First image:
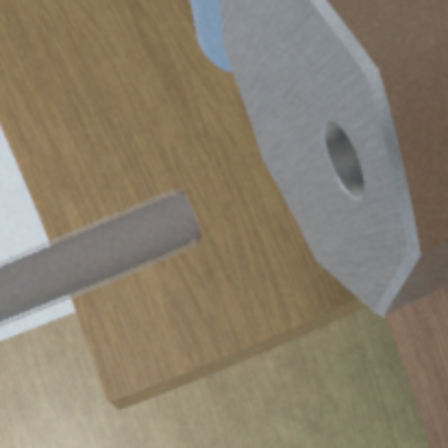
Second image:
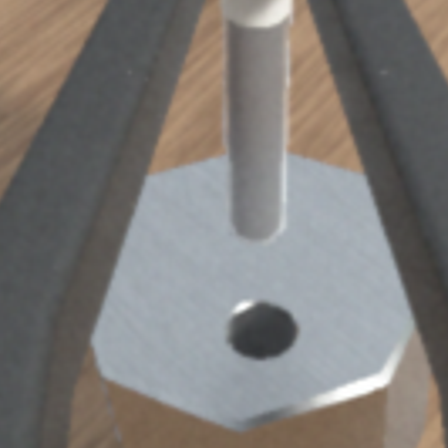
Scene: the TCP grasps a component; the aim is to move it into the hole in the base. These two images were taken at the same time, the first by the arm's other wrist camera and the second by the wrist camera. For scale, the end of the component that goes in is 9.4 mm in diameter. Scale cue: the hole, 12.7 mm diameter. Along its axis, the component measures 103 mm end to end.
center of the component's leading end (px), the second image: [256, 225]
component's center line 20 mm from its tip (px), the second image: [256, 149]
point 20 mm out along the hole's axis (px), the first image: [236, 206]
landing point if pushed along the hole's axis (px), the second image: [264, 321]
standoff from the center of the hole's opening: 28 mm
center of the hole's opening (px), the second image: [261, 329]
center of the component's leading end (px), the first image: [188, 215]
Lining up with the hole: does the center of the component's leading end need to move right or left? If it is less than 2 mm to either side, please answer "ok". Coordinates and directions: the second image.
ok
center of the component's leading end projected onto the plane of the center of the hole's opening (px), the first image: [336, 151]
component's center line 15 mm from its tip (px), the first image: [103, 251]
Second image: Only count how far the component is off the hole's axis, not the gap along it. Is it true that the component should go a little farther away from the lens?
No
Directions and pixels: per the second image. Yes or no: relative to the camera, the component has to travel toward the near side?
Yes
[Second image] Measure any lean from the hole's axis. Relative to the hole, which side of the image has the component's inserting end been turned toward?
Left
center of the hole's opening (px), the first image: [342, 159]
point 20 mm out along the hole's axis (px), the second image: [255, 263]
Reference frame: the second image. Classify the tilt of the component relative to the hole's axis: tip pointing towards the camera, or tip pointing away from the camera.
away
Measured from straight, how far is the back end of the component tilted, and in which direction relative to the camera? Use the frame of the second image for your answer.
4.2°, toward the camera
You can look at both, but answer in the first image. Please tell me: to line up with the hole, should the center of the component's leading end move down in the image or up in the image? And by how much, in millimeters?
2 mm down
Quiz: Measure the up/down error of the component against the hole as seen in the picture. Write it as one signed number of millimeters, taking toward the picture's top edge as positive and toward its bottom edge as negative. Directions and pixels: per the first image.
+2 mm
